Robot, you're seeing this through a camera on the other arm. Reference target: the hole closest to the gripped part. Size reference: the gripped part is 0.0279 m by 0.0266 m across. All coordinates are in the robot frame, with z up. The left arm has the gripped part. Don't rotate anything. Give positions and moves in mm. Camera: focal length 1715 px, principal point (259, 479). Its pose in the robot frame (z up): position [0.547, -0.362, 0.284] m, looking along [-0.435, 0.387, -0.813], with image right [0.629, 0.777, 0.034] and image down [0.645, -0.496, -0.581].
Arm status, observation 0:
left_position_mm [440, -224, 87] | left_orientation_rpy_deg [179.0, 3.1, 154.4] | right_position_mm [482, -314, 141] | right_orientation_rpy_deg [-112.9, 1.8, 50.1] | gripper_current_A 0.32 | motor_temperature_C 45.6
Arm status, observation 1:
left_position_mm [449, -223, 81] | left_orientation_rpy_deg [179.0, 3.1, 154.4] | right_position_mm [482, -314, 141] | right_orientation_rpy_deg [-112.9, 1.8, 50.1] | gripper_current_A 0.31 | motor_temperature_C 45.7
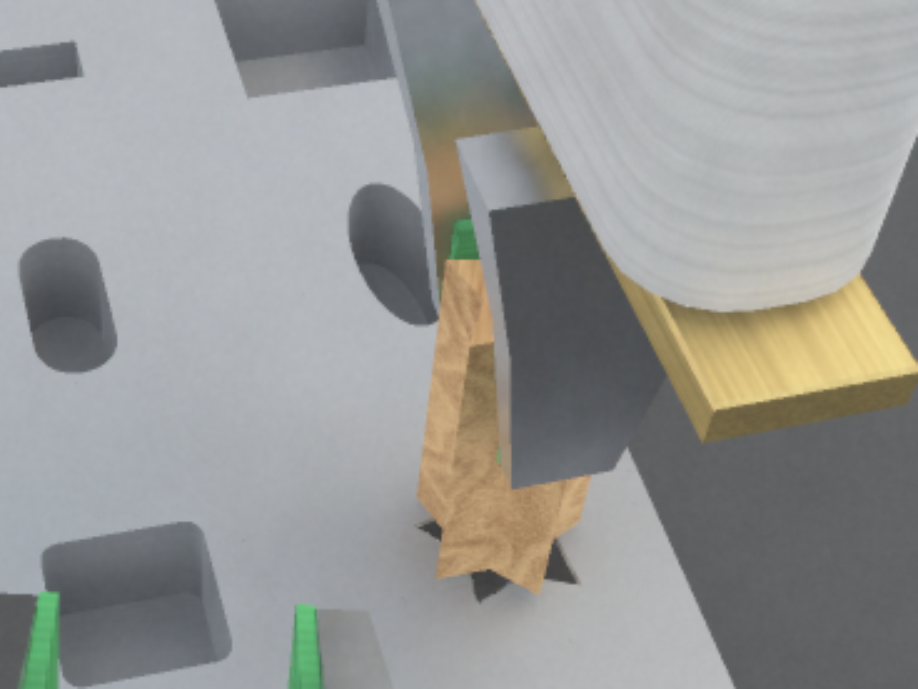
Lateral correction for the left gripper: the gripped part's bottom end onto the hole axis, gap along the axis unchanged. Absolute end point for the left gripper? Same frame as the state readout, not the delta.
[450, -221, 81]
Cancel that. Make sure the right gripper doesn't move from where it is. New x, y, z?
[482, -314, 141]
